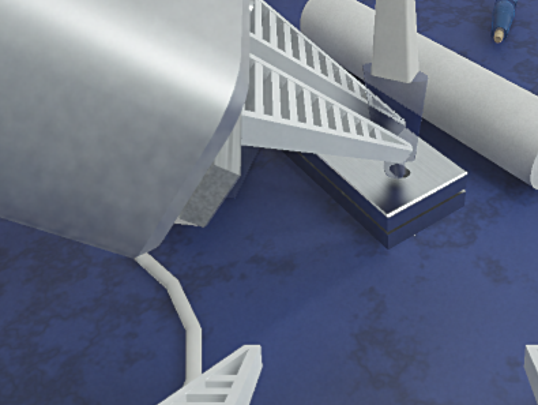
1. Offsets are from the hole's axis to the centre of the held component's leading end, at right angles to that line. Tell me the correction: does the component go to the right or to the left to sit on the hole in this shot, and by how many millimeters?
To the right, 1.7 millimeters
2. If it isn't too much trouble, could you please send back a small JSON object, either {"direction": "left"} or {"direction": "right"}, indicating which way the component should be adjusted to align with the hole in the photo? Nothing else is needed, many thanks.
{"direction": "right"}
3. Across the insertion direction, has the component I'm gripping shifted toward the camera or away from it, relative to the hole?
It has shifted toward the camera.
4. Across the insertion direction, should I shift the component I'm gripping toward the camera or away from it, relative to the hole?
I should shift it away from the camera.
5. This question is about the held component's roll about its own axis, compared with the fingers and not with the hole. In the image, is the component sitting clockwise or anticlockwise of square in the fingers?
clockwise
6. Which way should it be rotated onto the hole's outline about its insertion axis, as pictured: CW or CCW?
CW
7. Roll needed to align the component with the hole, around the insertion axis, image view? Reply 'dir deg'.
cw 30
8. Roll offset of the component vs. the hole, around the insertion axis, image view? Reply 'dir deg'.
ccw 30
